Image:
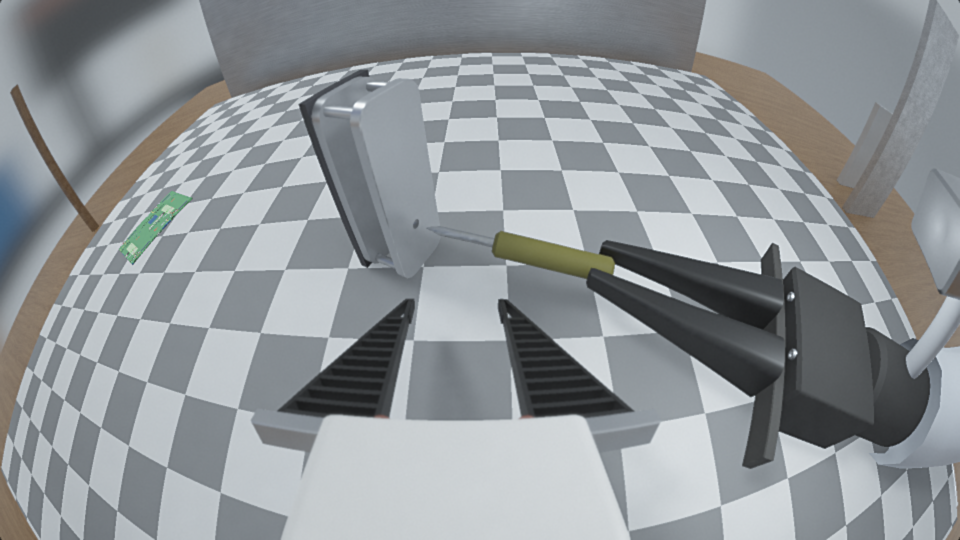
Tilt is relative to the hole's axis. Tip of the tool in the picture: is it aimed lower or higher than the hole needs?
lower
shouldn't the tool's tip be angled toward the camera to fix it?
no
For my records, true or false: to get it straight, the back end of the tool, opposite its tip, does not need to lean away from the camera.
True
